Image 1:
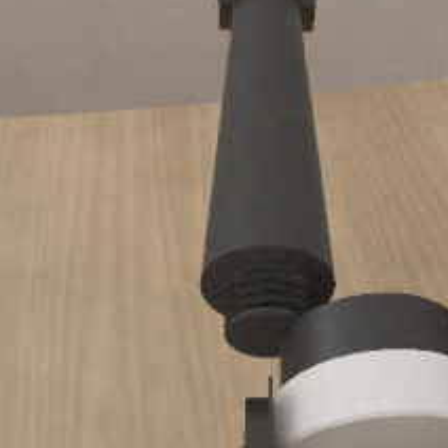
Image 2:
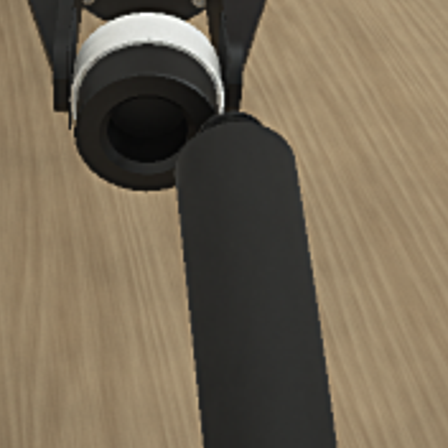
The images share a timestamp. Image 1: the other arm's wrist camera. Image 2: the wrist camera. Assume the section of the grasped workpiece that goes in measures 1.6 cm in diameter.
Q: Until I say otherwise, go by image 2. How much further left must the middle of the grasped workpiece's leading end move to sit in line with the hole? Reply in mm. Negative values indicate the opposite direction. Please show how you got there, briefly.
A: Tip at [231, 139], hole at [147, 135]
Gap along the axis ≈ 1.6 mm
Pushed straight in, it lands at [230, 135]
Its miss has a component of 83.1 px right
Scale that way ≈ 4.64 px/mm
Offset = 83.1 / 4.64 = 17.9 mm
Answer: 17.9

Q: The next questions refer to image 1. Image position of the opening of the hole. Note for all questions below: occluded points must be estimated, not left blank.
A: [370, 343]

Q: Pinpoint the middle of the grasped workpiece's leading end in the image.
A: [267, 337]

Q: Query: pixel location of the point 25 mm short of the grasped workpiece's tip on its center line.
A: [267, 233]

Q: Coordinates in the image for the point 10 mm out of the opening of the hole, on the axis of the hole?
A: [365, 299]

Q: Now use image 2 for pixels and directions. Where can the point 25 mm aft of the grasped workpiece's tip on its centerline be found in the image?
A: [241, 214]

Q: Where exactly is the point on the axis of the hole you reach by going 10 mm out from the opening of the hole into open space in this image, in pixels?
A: [147, 163]

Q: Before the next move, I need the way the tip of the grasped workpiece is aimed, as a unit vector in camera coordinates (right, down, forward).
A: [0.00, -0.46, 0.89]

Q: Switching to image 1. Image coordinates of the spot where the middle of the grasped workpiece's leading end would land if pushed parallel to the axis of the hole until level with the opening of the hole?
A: [267, 344]
